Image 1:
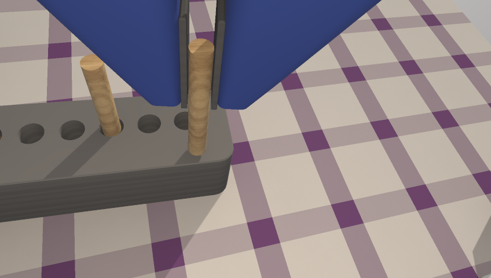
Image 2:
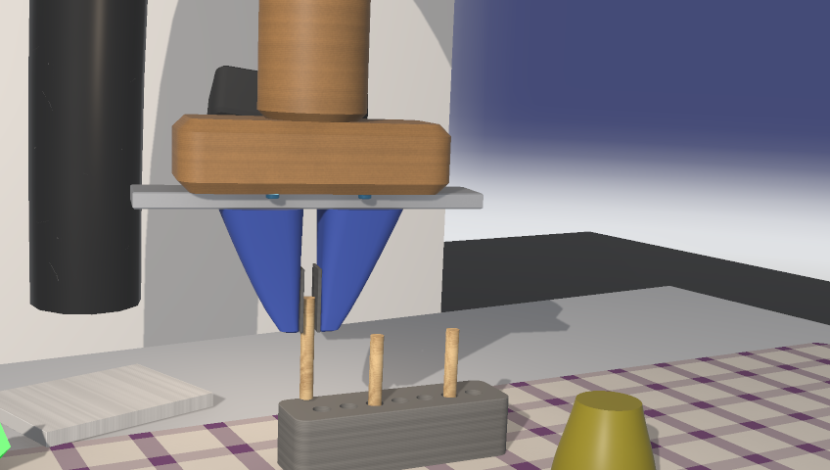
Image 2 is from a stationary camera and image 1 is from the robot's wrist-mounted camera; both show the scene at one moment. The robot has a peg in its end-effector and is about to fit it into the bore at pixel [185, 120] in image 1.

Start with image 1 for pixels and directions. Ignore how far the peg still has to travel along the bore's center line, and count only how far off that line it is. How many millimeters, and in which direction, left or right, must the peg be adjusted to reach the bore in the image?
4 mm, left
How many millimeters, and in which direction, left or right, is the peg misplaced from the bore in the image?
4 mm, right
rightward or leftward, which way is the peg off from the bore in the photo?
rightward
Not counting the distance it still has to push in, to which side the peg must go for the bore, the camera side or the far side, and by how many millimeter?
To the far side, 11 mm.
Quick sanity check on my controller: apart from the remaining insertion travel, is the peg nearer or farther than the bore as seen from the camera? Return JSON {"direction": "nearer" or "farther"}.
{"direction": "nearer"}
